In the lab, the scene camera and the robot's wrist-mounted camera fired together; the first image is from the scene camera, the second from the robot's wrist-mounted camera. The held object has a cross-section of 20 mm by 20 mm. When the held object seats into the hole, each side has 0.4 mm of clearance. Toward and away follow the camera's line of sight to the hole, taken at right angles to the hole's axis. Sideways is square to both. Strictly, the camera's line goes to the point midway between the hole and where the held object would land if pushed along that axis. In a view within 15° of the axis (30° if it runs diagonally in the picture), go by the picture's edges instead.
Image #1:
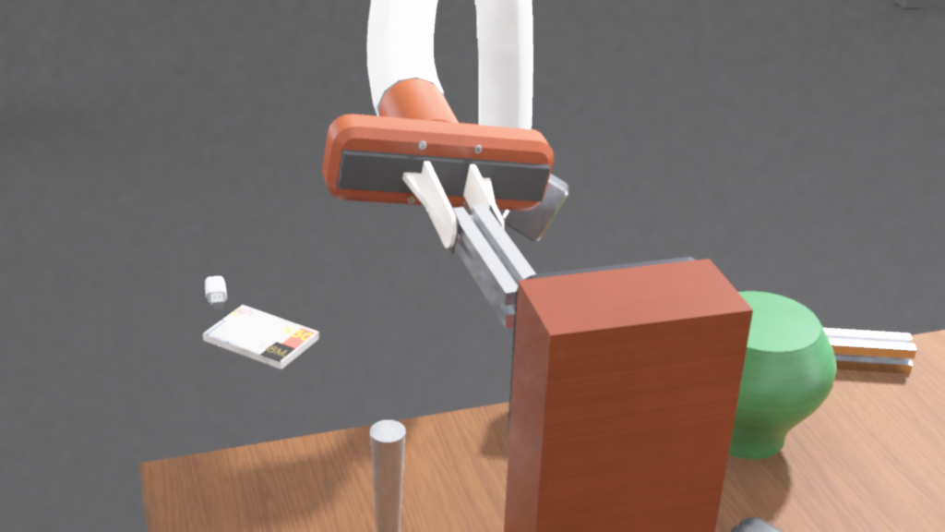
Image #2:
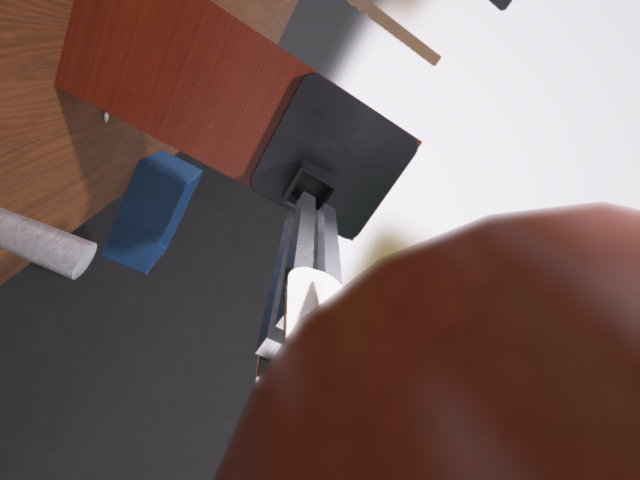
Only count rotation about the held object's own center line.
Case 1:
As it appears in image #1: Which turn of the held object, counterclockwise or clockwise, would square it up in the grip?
clockwise
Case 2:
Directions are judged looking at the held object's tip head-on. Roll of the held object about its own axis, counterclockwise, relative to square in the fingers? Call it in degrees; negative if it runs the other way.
10.9
